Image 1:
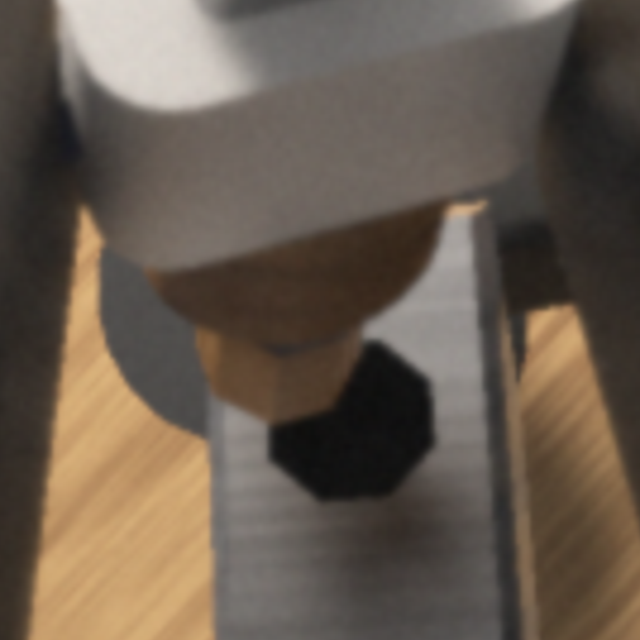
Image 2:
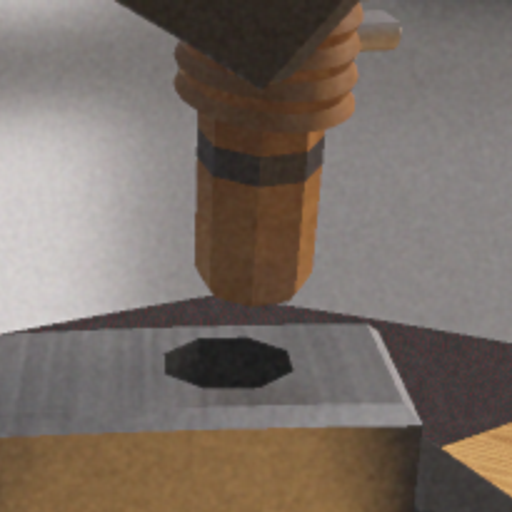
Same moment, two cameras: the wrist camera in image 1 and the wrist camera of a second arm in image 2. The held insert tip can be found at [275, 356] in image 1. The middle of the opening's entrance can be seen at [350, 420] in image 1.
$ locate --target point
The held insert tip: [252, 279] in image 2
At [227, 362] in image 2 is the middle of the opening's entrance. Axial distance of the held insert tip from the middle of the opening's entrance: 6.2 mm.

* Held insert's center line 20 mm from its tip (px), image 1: [294, 212]
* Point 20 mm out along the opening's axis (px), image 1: [307, 301]
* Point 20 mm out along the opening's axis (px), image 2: [227, 137]
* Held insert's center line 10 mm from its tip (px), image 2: [258, 178]
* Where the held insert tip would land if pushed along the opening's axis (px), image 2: [251, 344]
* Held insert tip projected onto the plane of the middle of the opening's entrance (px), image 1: [290, 390]

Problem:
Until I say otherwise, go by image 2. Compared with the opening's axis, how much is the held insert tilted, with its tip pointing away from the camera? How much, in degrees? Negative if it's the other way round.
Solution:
+12

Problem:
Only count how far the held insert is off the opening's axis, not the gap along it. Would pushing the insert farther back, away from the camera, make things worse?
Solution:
Yes

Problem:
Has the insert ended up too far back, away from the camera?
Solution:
Yes

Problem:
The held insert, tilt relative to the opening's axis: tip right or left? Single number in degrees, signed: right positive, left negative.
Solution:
-2

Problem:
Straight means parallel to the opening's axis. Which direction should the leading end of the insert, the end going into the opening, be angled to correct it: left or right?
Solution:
right

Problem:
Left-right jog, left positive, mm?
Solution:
2.1 mm

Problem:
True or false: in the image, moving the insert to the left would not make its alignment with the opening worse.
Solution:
True
